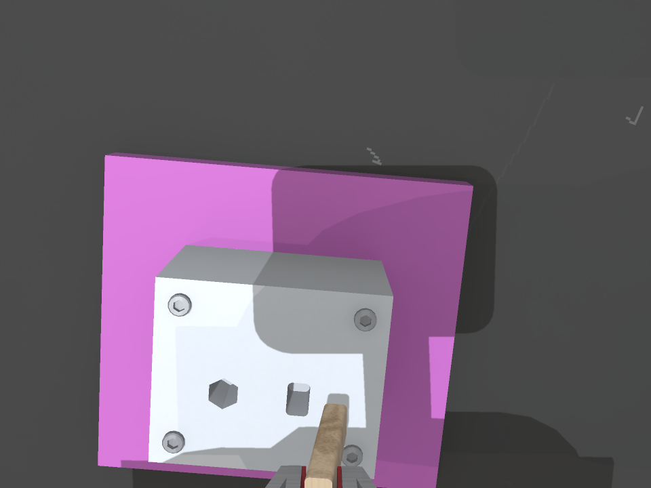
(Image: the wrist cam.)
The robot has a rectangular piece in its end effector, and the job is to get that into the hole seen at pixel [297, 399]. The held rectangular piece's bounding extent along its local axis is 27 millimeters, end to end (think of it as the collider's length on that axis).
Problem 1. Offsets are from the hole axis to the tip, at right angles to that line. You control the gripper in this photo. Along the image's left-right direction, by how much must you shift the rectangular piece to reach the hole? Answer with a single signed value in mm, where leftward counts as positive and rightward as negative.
+8 mm
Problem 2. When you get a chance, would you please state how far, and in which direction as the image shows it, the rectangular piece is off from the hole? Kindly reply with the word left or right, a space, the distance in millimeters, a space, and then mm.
right 8 mm
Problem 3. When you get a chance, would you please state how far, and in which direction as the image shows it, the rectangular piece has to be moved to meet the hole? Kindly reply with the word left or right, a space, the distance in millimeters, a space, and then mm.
left 8 mm
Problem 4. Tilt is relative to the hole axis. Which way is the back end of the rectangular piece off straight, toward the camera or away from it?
Away from the camera, by 3°.
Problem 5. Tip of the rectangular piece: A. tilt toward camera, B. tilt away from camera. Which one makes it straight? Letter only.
B
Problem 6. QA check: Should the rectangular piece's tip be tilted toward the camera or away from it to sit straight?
The tip should be tilted 3° away from the camera.
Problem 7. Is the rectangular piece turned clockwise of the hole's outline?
No.
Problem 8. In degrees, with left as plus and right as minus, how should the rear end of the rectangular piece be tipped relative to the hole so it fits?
-7°
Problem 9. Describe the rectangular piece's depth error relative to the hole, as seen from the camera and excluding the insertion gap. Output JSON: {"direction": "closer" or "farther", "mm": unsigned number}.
{"direction": "closer", "mm": 1}
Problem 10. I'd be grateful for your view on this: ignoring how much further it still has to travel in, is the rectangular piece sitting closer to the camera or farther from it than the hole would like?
closer
